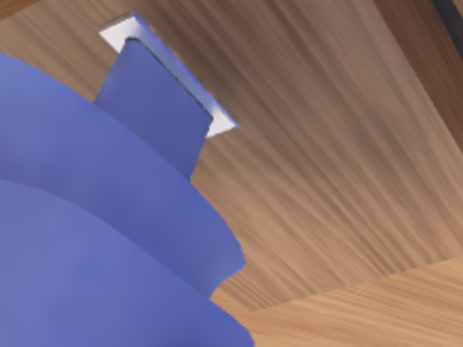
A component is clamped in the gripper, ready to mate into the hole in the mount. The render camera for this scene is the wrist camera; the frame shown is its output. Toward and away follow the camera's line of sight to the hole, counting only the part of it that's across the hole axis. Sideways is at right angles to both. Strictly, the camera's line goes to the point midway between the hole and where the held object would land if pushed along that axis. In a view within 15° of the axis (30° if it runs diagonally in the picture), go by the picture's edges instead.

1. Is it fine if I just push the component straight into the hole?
Yes. It's lined up and straight, so slide it straight in.
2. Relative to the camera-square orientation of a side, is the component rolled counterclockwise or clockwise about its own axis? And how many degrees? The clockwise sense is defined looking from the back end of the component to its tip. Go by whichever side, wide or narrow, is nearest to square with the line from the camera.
clockwise, 28 degrees
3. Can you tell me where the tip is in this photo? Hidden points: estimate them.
x=171, y=83
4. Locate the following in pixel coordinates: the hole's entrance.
x=171, y=83
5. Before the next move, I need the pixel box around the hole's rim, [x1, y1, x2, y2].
[121, 34, 216, 125]
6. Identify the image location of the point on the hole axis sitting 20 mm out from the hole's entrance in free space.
x=135, y=166
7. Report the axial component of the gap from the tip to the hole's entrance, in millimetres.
0.2 mm
